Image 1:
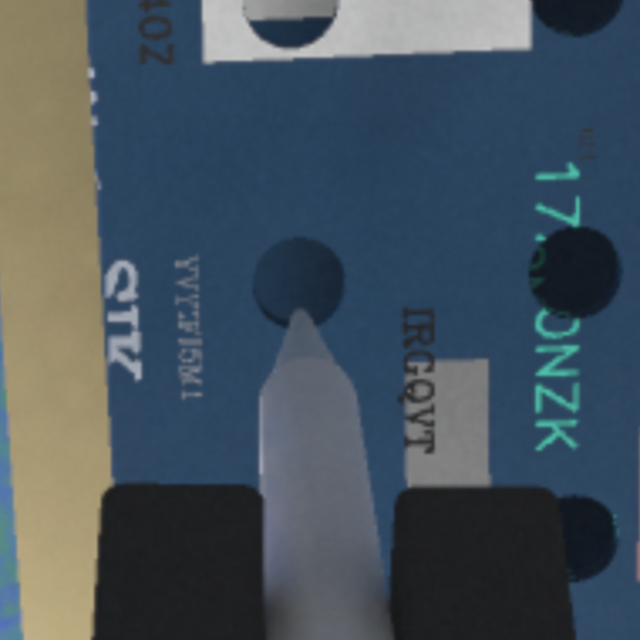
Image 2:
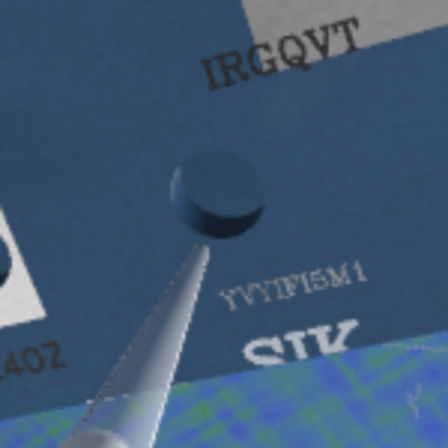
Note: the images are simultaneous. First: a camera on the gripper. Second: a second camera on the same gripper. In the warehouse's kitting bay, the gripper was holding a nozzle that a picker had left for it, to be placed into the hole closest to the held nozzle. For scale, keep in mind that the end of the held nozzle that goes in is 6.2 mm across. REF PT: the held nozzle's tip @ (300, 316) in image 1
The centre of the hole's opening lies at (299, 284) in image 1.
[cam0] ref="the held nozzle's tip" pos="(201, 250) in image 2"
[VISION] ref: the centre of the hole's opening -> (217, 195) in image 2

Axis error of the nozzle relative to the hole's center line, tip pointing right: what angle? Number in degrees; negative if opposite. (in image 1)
0

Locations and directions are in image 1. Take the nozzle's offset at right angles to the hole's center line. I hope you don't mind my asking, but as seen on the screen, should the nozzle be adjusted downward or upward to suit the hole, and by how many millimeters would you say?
Upward, 1 mm
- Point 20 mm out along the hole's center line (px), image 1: (303, 338)
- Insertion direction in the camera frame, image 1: [0.02, -0.36, 0.93]
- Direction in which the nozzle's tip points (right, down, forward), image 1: [0.02, -0.36, 0.93]
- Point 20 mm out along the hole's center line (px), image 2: (150, 339)
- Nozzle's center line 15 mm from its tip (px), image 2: (149, 362)
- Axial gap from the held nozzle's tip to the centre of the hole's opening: 8 mm
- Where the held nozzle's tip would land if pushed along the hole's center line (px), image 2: (228, 193)
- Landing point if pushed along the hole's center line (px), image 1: (298, 294)
